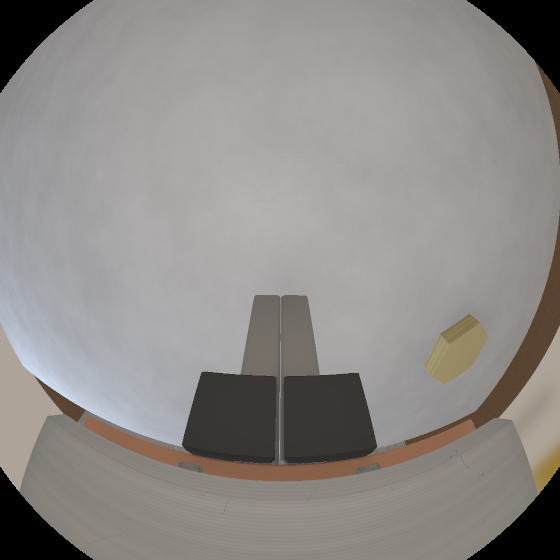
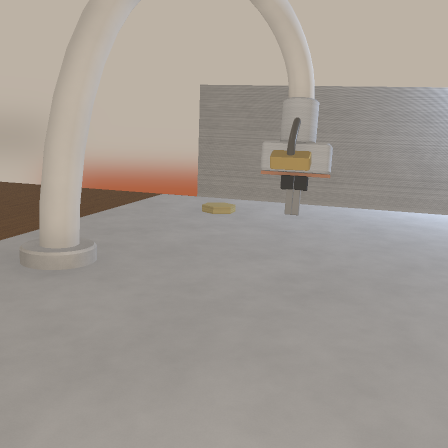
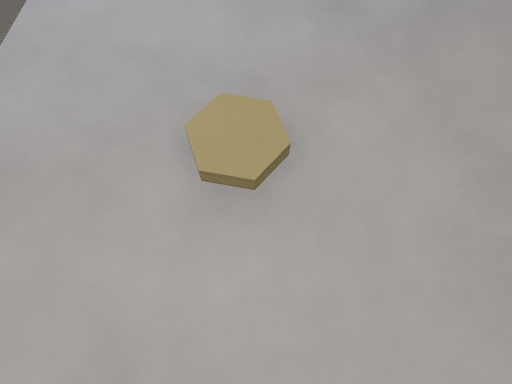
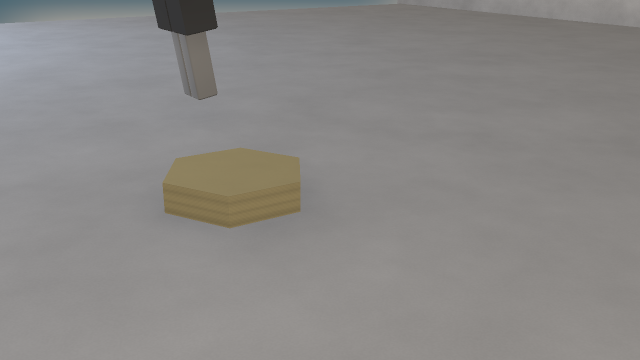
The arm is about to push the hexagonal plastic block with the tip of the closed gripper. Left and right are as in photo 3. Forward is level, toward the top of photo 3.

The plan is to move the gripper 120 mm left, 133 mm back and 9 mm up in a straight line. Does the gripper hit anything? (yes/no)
no
